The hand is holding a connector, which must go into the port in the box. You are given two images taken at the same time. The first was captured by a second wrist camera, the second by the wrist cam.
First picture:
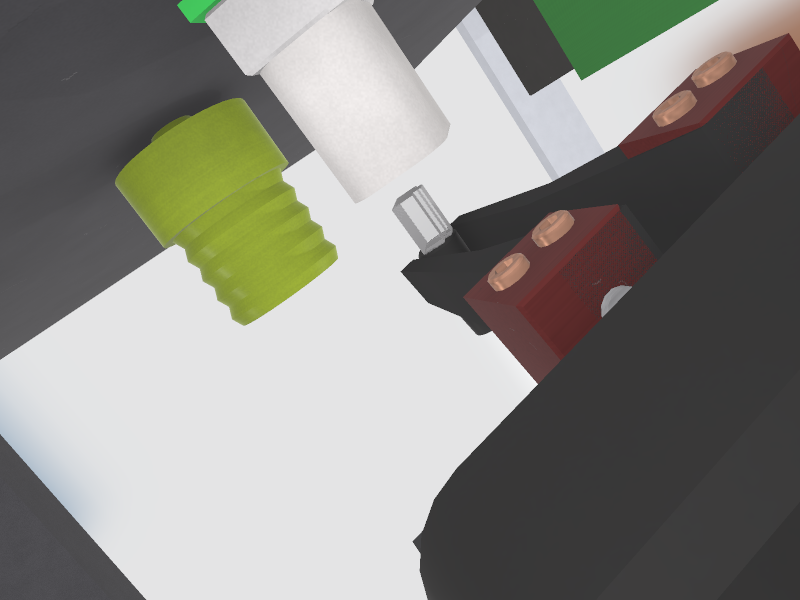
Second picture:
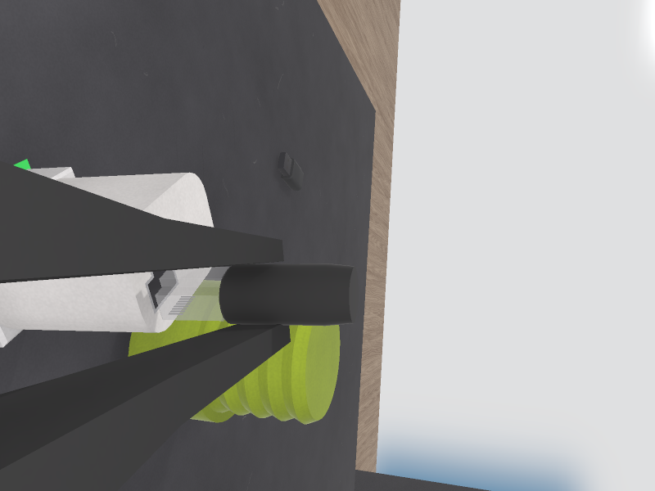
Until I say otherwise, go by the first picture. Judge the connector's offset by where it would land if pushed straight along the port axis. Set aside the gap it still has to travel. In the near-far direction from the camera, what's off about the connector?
It's too near the camera.
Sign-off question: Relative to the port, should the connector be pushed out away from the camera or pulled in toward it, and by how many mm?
Out away from the camera, 7.4 mm
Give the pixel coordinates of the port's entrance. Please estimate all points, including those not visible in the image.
[388, 177]
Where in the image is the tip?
[404, 197]
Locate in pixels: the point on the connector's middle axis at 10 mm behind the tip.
[425, 227]
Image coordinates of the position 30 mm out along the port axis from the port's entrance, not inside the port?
[449, 263]
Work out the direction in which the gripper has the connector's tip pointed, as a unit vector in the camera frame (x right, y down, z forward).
[-0.58, -0.77, -0.26]
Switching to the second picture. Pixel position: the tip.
[169, 293]
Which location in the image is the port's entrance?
[162, 283]
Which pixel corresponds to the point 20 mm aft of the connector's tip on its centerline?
[251, 293]
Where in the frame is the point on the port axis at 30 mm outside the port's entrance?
[279, 284]
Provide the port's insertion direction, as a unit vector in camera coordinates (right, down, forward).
[-0.98, 0.01, 0.21]
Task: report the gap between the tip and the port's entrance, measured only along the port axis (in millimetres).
5.8
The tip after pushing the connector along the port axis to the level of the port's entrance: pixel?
[146, 293]
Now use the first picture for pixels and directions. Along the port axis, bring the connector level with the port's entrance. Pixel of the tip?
[391, 179]
